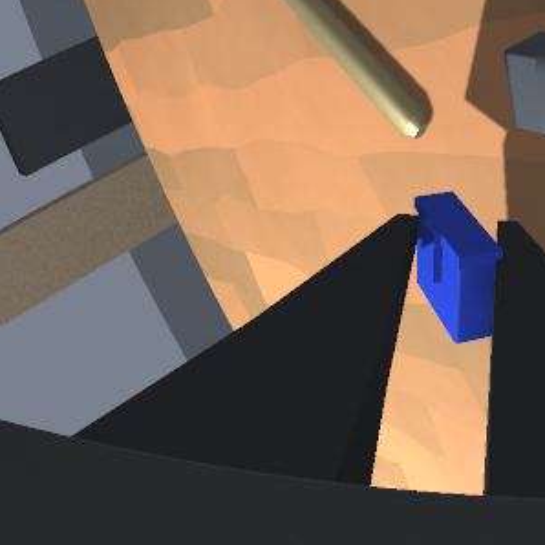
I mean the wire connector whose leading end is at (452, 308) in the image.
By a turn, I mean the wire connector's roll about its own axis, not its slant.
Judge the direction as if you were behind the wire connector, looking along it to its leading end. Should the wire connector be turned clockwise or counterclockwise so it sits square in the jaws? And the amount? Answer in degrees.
Clockwise, 25°
